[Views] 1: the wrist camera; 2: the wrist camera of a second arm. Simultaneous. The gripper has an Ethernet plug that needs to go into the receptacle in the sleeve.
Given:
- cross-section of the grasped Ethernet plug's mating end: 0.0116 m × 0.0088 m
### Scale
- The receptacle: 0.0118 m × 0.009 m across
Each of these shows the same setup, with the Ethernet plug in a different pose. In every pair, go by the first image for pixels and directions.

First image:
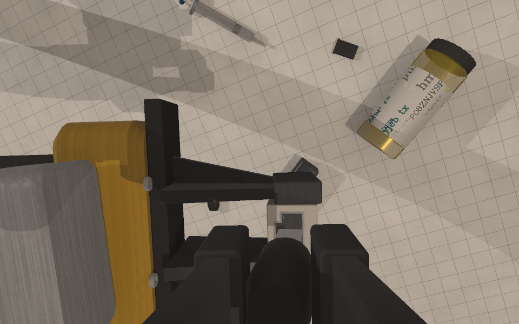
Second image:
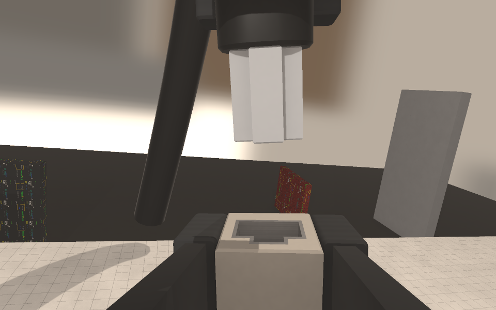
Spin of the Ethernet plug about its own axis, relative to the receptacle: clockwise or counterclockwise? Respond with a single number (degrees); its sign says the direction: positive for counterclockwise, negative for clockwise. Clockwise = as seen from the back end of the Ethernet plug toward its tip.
0
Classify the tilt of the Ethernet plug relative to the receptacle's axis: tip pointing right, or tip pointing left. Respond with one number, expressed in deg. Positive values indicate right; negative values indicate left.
+3
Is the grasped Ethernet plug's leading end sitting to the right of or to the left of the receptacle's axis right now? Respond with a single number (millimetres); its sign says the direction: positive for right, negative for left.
0.0
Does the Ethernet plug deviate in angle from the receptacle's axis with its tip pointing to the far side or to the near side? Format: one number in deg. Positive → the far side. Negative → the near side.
+2
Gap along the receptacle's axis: 17.4 mm

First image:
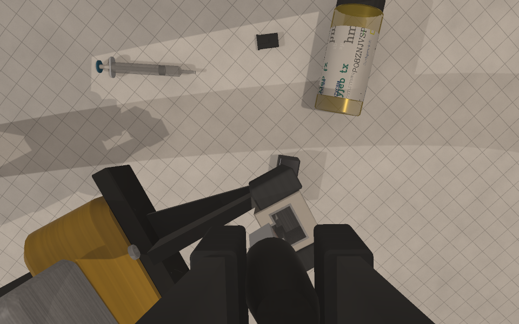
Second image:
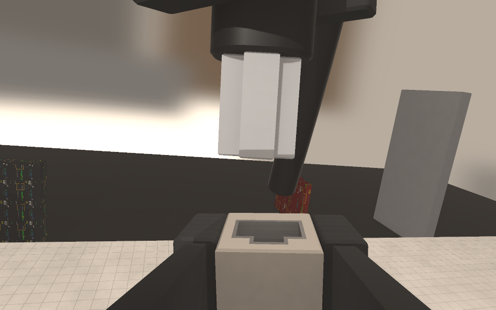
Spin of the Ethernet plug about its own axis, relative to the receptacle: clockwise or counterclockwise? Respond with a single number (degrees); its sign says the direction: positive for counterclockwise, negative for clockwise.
+3
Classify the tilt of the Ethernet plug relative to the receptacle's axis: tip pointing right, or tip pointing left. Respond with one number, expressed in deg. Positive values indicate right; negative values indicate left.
-5
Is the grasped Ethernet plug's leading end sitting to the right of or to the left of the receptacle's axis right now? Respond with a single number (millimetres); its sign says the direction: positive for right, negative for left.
-6.4
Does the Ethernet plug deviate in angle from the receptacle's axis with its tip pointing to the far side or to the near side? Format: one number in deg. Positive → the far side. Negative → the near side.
-2
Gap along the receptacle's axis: 15.3 mm

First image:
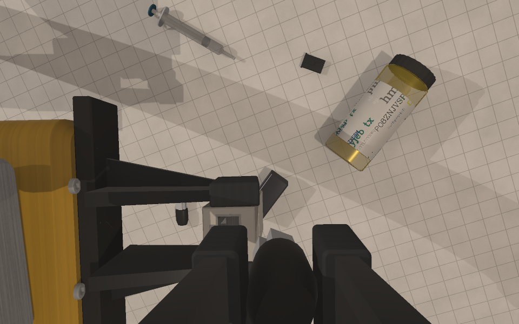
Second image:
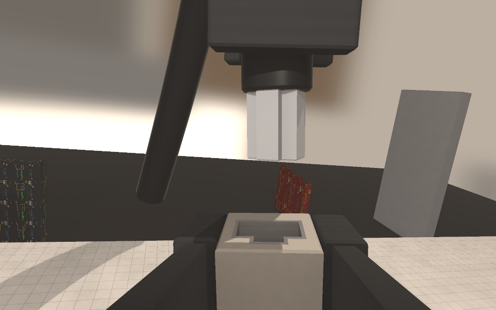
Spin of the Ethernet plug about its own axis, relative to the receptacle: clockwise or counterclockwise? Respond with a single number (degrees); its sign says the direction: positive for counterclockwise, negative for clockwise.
-22
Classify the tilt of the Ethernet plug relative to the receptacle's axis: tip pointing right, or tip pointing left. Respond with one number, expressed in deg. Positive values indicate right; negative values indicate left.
-4
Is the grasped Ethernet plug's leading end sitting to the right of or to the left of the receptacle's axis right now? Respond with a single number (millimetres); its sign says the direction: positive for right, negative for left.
+14.4
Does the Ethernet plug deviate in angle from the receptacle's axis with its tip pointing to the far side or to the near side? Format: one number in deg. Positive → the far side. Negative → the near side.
+1
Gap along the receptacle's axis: 10.8 mm

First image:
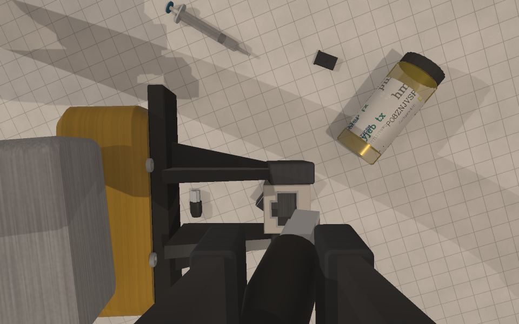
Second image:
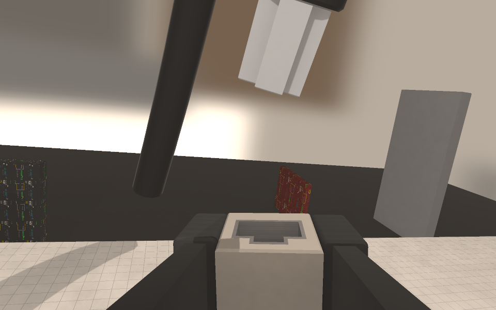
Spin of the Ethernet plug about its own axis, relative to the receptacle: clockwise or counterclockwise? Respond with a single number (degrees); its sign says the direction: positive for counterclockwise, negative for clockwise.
0
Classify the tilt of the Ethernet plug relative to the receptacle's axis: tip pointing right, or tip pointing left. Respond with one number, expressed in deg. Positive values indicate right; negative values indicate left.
+17
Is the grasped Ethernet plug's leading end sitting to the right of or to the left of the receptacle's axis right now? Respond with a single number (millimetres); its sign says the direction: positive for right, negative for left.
+5.0
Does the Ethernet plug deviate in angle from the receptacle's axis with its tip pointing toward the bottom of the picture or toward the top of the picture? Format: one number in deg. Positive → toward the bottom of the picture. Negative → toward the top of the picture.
-18
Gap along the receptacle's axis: 27.0 mm
